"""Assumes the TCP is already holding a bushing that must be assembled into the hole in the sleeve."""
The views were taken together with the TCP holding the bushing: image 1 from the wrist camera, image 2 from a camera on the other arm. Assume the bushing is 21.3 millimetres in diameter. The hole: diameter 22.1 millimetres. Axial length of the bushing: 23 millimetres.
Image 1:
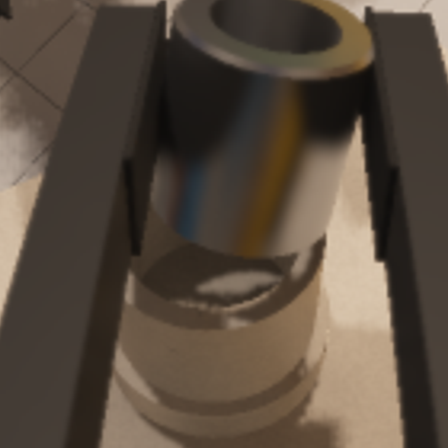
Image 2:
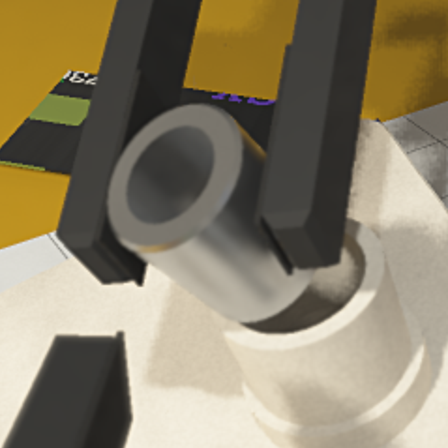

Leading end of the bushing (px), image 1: (240, 197)
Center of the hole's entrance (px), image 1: (210, 229)
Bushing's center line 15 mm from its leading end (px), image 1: (263, 84)
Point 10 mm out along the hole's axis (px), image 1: (208, 177)
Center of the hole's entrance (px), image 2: (295, 278)
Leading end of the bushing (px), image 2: (260, 255)
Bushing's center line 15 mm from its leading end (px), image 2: (202, 204)
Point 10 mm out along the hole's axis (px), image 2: (274, 230)
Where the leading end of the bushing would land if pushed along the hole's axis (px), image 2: (273, 282)
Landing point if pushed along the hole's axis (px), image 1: (240, 226)
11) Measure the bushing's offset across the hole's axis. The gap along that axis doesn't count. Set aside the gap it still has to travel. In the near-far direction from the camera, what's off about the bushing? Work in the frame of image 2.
It's too far from the camera.
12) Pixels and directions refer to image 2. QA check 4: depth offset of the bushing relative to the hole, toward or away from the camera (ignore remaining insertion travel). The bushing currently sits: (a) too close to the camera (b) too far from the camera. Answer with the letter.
b
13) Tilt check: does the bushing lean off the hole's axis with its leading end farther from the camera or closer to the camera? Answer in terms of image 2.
Farther
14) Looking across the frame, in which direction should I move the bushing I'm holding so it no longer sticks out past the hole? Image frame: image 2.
To the right.
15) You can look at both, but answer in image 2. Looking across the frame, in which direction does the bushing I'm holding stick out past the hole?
To the left.
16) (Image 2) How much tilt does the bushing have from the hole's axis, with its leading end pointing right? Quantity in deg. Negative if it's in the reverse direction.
16
